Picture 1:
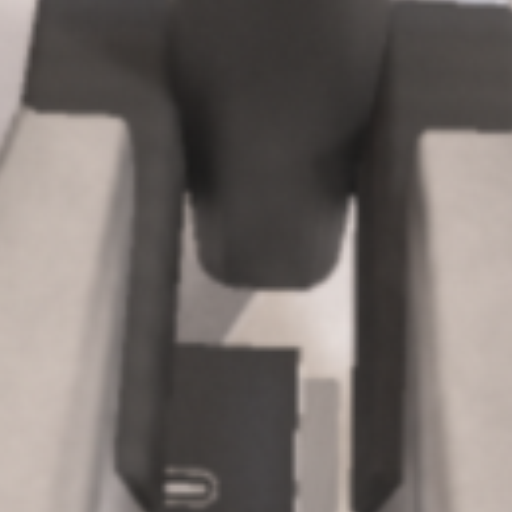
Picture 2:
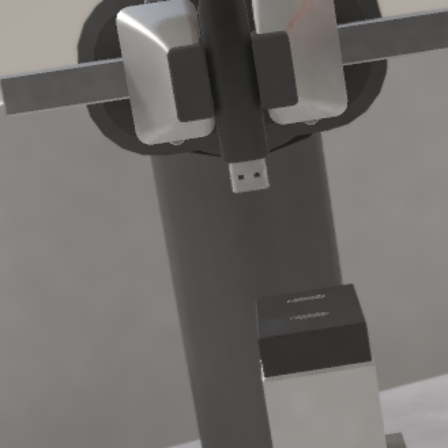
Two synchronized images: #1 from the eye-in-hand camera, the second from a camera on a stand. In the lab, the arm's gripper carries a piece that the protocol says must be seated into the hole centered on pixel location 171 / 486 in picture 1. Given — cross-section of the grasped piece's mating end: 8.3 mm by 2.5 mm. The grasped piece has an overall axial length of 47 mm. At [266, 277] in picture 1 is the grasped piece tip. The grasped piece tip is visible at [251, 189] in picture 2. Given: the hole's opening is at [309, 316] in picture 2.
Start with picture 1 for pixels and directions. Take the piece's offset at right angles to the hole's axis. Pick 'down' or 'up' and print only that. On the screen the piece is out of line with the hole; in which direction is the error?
up
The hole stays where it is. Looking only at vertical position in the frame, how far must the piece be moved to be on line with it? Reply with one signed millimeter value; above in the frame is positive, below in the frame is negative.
-11.8 mm
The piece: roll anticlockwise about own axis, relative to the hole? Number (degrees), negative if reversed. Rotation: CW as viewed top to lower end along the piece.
0
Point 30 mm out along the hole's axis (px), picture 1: [147, 431]
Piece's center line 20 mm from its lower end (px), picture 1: [271, 175]
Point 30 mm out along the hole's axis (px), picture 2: [290, 193]
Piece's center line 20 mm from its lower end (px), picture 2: [237, 102]
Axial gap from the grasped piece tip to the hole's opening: 34.1 mm
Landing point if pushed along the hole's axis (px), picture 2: [274, 332]
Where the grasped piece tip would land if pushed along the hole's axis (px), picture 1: [262, 379]
